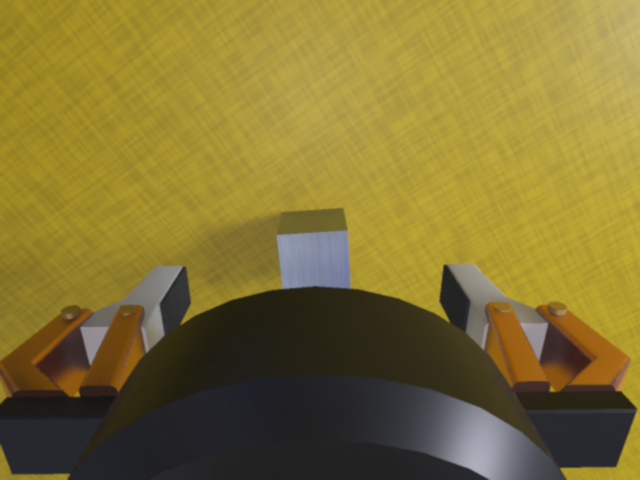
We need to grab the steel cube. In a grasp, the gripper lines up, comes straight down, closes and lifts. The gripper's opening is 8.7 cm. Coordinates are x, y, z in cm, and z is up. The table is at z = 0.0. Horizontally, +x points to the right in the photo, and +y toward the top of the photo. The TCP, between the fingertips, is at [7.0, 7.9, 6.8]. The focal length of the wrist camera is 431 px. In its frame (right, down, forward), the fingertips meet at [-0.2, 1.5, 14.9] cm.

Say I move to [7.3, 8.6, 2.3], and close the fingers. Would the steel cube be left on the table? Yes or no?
No

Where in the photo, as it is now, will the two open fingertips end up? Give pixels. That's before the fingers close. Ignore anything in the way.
[220, 221] and [420, 220]

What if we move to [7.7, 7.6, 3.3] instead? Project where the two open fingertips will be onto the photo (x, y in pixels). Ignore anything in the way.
[229, 250] and [434, 249]

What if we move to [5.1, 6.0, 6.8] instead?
[140, 331] and [381, 329]
